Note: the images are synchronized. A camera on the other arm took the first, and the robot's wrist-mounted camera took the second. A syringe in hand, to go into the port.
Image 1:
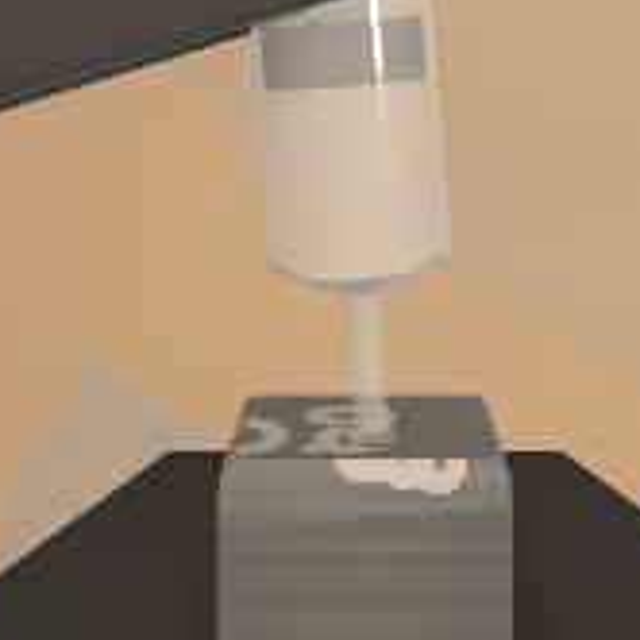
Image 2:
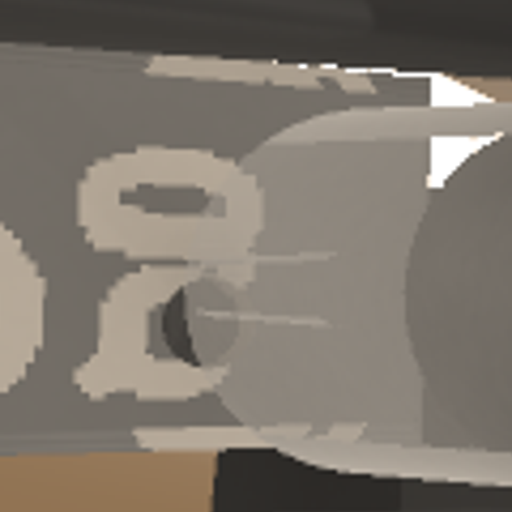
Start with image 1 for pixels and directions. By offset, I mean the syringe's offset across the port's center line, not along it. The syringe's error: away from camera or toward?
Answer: Away from the camera.
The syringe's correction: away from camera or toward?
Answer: Toward the camera.
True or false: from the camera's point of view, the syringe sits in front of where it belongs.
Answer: False
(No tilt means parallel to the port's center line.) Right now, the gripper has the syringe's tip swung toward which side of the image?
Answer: Right
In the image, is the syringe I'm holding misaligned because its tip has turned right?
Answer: Yes
